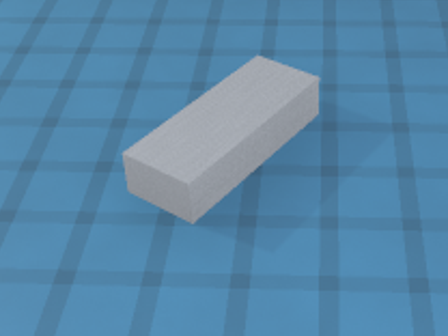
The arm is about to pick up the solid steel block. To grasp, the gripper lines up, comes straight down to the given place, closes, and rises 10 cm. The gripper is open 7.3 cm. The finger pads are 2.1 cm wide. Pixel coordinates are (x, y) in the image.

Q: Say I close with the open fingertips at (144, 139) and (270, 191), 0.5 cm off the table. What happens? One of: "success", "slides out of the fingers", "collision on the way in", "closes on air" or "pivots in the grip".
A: success
